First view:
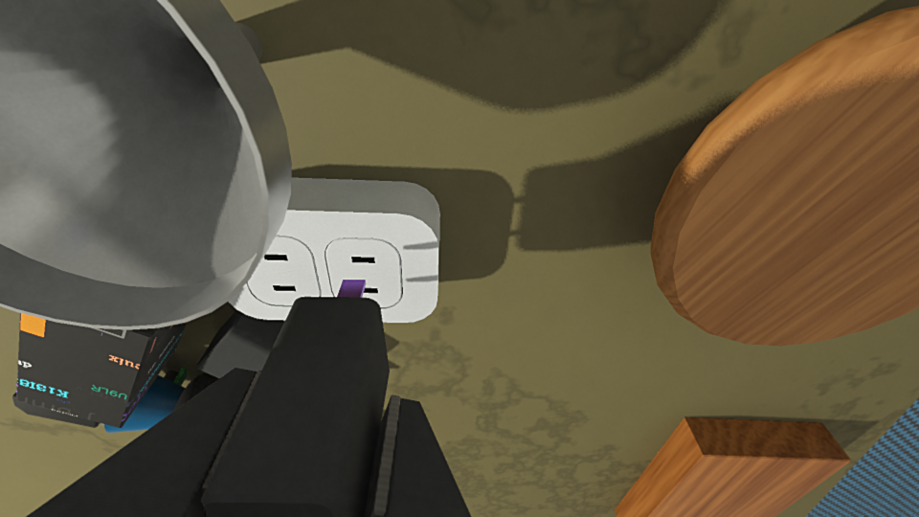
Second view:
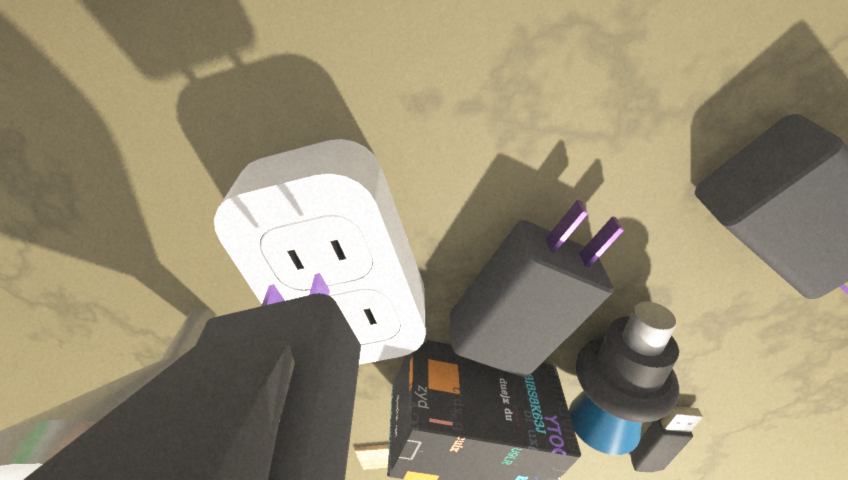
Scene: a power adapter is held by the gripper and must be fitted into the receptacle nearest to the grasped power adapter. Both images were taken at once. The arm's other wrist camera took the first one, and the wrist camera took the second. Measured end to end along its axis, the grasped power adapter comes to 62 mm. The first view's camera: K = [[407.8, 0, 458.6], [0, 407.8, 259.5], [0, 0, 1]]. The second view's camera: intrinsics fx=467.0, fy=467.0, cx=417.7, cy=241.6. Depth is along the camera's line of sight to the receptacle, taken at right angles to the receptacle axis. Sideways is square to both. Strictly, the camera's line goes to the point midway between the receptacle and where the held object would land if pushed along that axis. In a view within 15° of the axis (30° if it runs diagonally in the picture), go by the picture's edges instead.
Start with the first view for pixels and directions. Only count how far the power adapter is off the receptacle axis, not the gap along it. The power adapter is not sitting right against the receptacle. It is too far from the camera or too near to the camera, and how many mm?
Too near to the camera, by 2.2 mm.
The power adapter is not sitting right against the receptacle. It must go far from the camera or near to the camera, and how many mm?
Far from the camera, by 2.2 mm.
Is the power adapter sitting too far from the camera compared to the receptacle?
No
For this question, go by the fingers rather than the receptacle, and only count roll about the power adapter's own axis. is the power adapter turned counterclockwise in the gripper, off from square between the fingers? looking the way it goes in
yes
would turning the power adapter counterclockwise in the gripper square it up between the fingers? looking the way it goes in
no
